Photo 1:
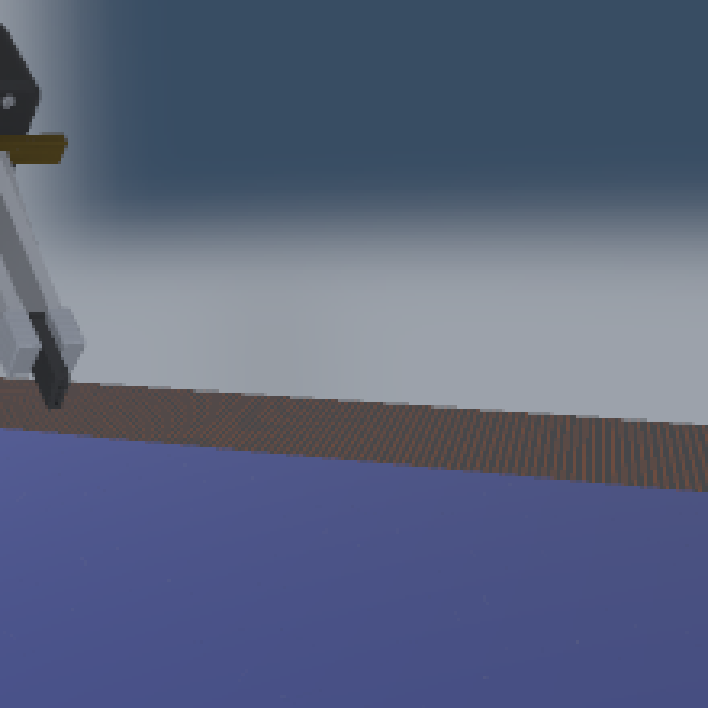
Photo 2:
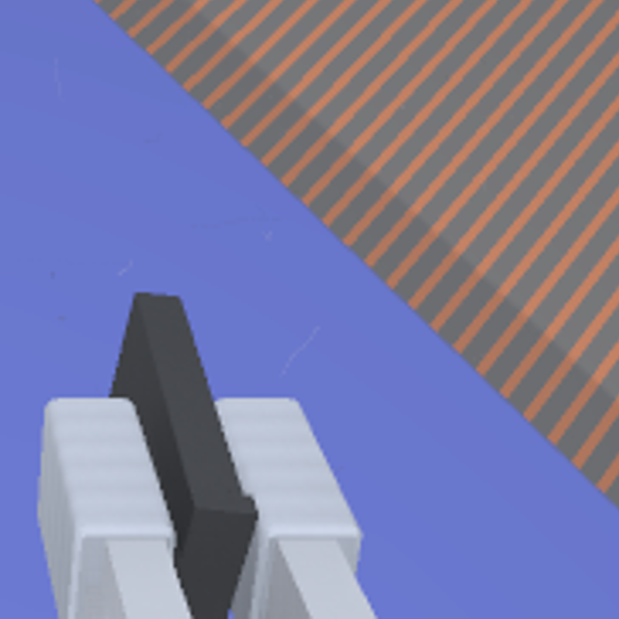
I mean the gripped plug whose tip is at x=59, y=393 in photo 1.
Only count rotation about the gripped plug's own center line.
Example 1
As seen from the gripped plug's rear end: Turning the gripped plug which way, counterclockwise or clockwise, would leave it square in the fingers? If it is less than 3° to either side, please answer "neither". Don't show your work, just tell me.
Counterclockwise
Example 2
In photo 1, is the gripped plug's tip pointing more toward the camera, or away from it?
Toward
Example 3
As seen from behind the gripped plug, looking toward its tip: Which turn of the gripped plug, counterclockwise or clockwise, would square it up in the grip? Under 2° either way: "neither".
Counterclockwise
